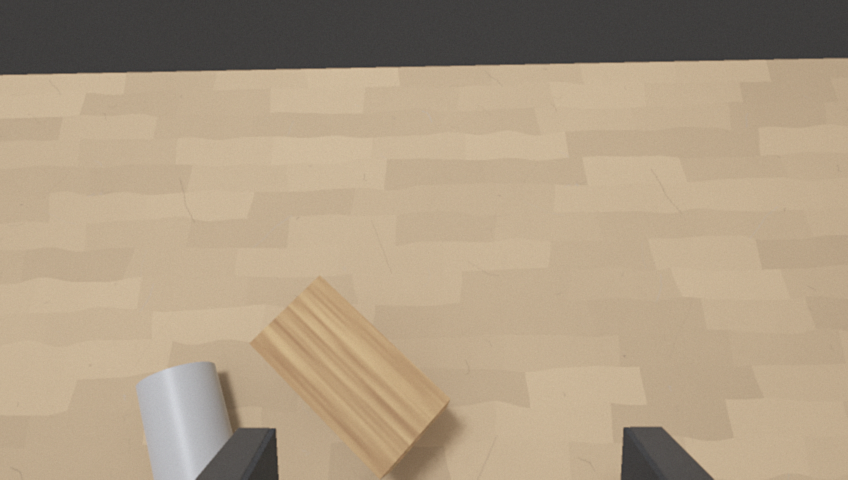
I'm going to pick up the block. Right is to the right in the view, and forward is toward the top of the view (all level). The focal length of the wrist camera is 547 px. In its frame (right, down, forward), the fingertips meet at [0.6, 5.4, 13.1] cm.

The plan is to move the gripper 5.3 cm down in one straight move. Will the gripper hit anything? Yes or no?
No

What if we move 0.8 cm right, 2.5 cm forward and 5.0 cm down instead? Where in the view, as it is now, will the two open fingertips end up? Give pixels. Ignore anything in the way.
[348, 381] and [588, 380]

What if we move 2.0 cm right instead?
[363, 465] and [706, 464]

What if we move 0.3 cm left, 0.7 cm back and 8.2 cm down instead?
[326, 479] and [545, 478]

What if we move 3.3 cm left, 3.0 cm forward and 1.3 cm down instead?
[182, 348] and [473, 347]

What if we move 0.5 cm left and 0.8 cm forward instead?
[260, 428] and [594, 427]

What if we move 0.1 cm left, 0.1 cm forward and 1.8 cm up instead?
[252, 464] and [644, 463]
